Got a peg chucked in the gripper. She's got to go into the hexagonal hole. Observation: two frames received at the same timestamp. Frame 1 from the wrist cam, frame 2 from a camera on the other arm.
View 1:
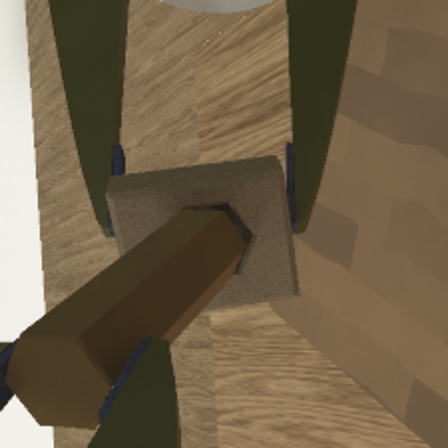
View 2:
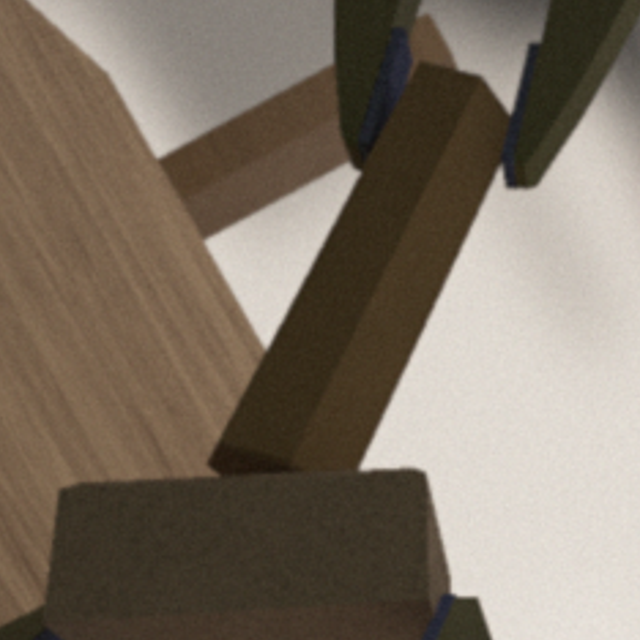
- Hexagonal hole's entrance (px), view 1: (212, 241)
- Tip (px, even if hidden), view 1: (208, 243)
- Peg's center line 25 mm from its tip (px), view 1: (171, 278)
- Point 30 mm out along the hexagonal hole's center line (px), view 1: (217, 279)
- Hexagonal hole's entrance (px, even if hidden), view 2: (264, 522)
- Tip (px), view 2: (273, 485)
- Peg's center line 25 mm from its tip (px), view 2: (340, 349)
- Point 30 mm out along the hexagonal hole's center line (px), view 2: (272, 349)
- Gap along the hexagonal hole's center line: 5.3 mm
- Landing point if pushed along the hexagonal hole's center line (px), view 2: (271, 518)
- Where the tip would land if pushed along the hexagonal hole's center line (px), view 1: (207, 237)

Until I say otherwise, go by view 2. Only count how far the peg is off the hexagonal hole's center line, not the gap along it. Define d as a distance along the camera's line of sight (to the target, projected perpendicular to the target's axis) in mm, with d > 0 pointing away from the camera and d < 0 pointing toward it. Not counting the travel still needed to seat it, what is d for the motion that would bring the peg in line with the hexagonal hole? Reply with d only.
1.4

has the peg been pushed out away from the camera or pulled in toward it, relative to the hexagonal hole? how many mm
pulled in toward the camera, 1.4 mm

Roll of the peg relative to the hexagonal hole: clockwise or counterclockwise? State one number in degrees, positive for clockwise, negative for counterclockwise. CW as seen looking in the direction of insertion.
+4

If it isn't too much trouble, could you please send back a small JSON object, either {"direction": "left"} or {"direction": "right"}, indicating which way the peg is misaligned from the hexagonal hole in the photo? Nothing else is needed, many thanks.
{"direction": "right"}

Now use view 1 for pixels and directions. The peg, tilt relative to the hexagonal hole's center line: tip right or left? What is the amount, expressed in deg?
22° right

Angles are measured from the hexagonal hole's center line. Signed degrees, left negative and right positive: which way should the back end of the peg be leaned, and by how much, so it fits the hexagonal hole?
+22°

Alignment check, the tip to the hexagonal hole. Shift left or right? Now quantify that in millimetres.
1.3 mm right

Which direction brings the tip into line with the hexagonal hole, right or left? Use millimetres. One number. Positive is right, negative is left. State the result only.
+1.3
